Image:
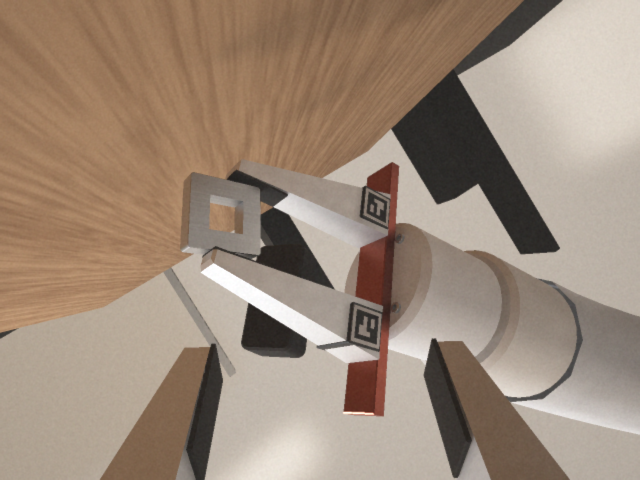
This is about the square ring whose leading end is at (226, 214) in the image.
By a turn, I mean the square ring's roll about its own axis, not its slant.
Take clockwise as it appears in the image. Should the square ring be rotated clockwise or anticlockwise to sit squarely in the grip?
Clockwise
